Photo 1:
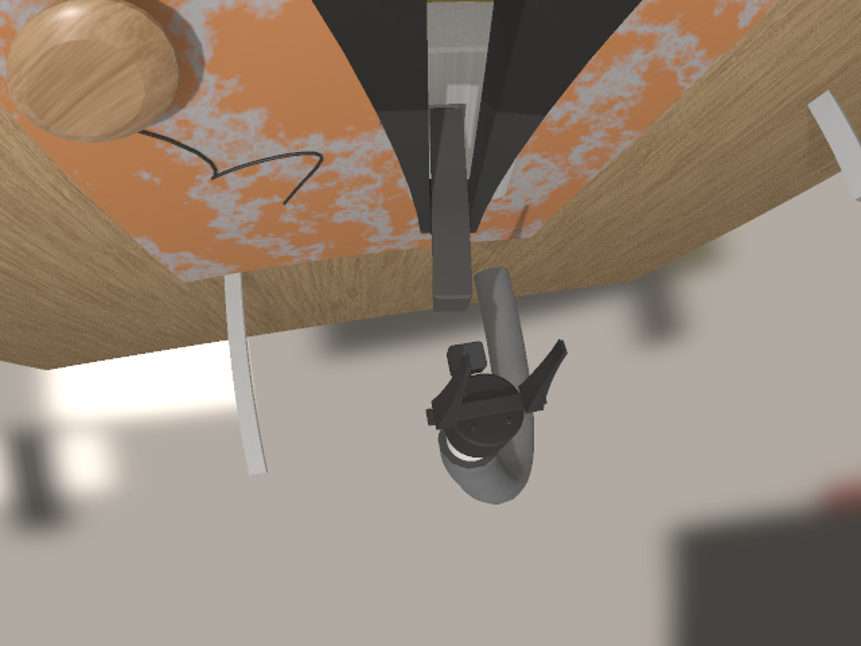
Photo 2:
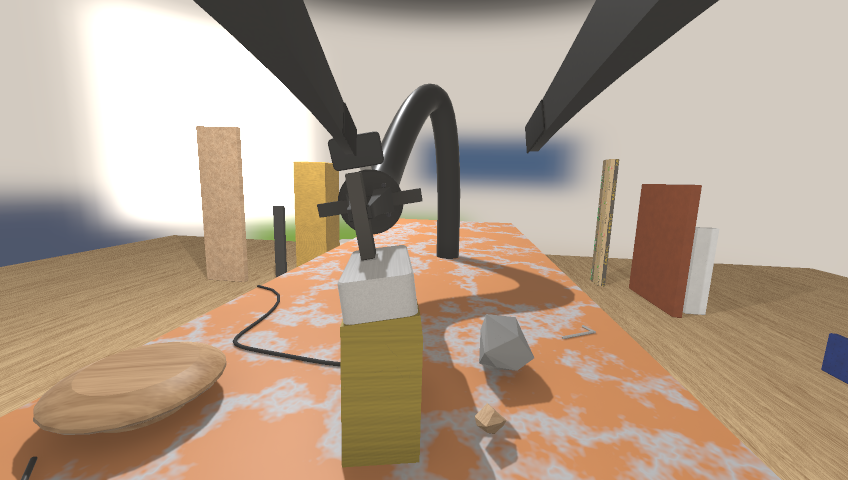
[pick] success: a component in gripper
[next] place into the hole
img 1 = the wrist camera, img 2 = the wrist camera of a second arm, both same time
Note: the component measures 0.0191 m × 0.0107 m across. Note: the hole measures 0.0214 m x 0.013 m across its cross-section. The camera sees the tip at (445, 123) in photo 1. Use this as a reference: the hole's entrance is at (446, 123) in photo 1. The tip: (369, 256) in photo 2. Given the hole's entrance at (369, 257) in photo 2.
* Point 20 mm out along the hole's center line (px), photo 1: (451, 169)
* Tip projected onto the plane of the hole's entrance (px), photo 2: (369, 257)
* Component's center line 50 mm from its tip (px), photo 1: (450, 253)
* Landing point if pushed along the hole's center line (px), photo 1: (445, 122)
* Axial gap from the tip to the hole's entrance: 0.4 mm
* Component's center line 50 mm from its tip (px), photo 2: (357, 194)
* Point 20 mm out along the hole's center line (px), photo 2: (366, 232)

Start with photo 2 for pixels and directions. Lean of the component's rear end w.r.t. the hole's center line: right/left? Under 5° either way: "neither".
neither
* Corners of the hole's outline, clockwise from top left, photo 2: (362, 255), (378, 253), (377, 259), (360, 261)
